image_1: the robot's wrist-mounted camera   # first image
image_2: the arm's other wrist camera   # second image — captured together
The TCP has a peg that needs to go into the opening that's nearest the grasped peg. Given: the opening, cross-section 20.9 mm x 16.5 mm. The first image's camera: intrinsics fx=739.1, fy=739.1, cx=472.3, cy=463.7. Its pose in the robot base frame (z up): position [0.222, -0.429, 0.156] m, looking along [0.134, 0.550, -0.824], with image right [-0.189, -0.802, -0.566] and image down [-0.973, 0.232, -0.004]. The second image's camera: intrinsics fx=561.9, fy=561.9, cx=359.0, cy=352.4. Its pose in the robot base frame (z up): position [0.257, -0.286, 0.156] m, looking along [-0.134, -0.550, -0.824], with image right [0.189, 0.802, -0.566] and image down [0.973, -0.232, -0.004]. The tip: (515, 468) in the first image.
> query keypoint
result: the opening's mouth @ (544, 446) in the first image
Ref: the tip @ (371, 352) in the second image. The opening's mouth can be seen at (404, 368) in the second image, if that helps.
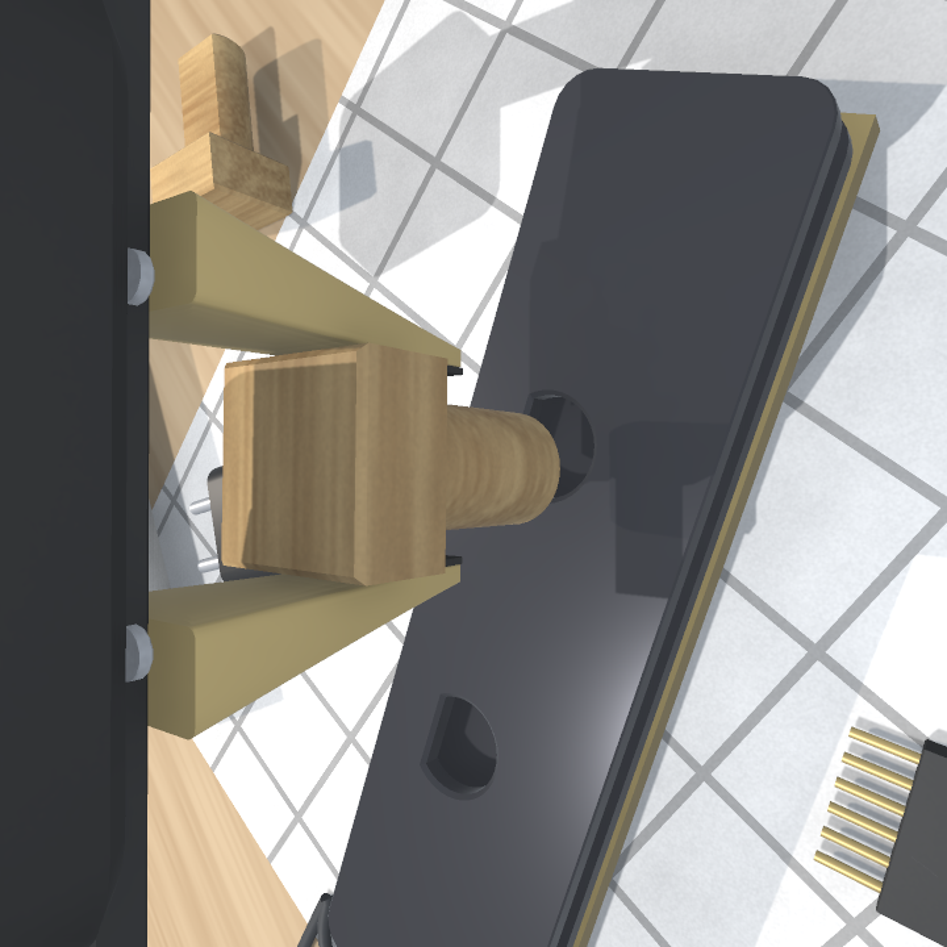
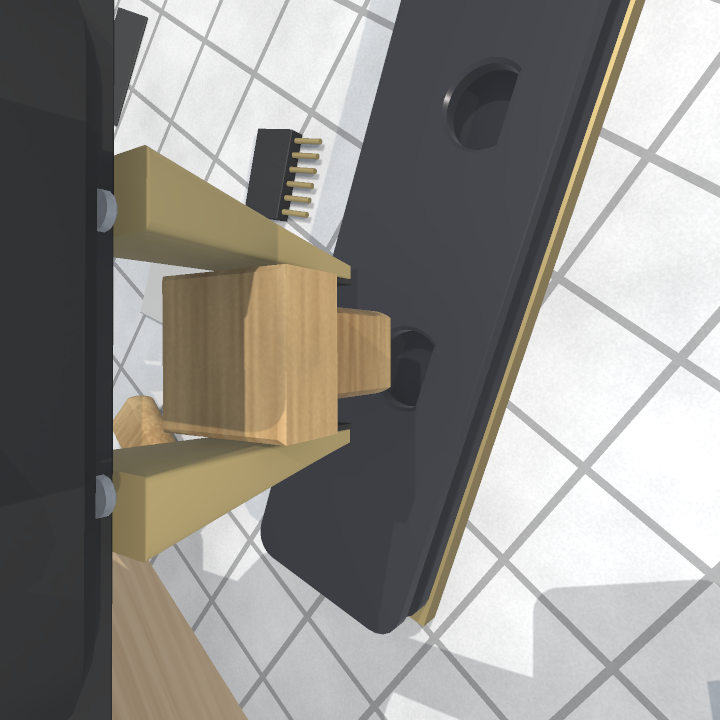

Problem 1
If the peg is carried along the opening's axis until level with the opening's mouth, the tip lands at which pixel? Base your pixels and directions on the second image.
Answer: (399, 352)
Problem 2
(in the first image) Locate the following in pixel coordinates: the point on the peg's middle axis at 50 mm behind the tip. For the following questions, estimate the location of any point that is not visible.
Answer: (300, 464)
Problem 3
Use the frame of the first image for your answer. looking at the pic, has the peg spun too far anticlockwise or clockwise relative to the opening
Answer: anticlockwise
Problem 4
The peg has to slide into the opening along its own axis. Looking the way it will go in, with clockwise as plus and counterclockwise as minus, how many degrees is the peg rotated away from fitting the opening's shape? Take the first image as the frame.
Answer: -19°
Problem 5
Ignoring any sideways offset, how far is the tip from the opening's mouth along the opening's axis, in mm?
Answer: 14 mm
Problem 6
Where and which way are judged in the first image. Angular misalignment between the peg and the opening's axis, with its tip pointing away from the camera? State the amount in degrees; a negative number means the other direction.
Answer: -3
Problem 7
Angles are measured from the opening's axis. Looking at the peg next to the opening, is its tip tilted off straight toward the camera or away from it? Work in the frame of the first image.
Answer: Its tip is tilted off toward the camera.
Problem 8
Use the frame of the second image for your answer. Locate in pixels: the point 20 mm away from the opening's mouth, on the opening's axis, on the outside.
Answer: (362, 370)
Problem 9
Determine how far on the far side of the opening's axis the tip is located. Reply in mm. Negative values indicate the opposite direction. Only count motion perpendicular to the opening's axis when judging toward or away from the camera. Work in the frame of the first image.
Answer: -2
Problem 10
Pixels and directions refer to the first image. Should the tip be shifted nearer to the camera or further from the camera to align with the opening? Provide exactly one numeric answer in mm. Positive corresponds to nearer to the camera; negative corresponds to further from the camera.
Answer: -2
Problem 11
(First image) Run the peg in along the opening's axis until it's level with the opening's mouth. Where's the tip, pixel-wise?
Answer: (550, 468)
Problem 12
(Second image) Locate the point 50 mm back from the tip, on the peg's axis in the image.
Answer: (227, 354)
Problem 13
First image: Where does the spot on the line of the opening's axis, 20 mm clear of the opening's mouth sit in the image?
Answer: (490, 444)
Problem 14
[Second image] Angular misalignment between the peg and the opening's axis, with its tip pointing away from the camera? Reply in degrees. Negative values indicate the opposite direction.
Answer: 3
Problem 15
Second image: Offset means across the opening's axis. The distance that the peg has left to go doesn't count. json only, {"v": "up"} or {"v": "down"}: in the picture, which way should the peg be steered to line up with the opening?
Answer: {"v": "down"}
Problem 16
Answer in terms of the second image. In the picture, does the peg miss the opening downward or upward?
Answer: It misses upward in the picture.
